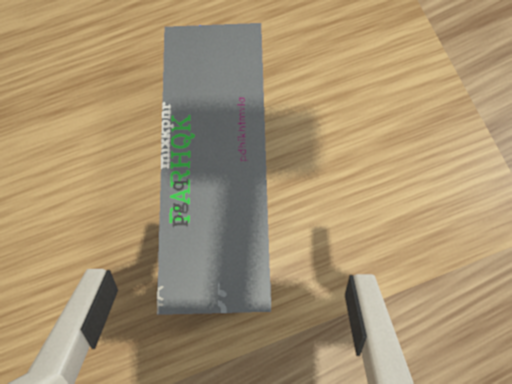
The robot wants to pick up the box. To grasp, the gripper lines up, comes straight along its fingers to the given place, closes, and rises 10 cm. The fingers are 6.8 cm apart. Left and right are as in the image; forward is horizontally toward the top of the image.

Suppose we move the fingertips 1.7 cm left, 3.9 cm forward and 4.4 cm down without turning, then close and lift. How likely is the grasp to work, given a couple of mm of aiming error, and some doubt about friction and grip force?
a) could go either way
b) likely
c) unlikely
b

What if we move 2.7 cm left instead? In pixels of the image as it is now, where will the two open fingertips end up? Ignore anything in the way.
(24, 279) and (253, 284)

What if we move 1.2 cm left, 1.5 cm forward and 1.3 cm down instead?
(100, 231) and (300, 235)

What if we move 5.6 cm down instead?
(165, 273) and (318, 276)

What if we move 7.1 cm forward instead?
(131, 61) and (335, 62)

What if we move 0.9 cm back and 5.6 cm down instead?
(165, 295) and (318, 298)
